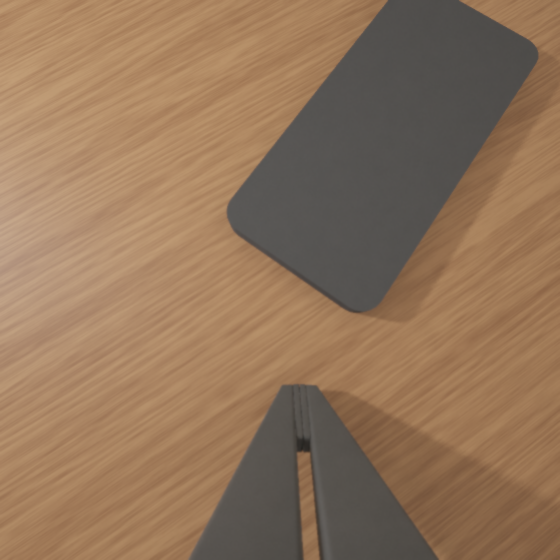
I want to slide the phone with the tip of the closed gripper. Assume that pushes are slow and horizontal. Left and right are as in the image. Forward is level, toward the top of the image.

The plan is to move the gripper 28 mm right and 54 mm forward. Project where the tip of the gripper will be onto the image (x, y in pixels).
(361, 262)

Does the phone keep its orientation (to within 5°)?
Yes

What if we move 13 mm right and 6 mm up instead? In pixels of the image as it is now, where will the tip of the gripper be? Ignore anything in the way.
(333, 393)

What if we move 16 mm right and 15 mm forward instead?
(336, 352)

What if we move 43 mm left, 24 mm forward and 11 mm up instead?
(189, 331)

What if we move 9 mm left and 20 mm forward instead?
(277, 342)
